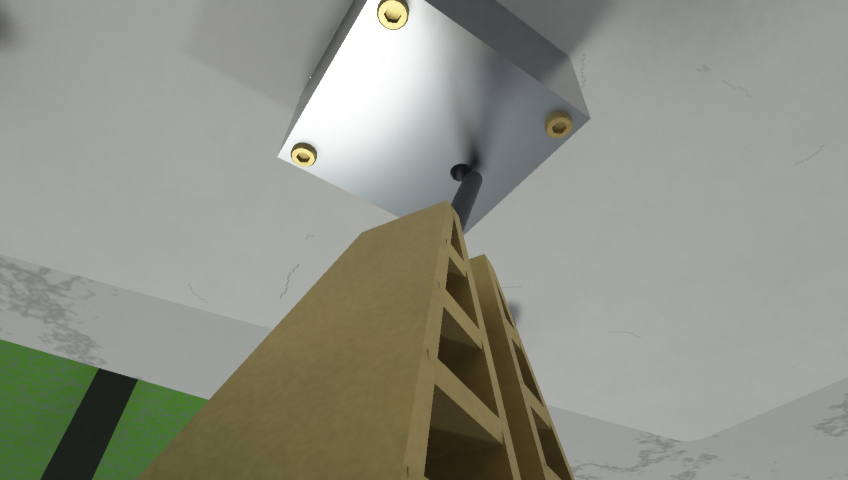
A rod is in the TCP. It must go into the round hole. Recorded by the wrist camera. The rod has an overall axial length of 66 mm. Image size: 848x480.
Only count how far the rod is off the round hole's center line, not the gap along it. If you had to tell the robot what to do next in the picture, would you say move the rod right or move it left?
I'd say move it left.
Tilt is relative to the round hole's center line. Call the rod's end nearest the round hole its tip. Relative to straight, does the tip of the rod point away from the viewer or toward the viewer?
away
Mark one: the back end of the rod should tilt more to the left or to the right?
right
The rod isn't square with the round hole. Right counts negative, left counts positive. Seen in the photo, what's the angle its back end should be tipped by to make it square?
-9°
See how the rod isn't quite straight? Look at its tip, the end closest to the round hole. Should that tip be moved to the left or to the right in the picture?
Left
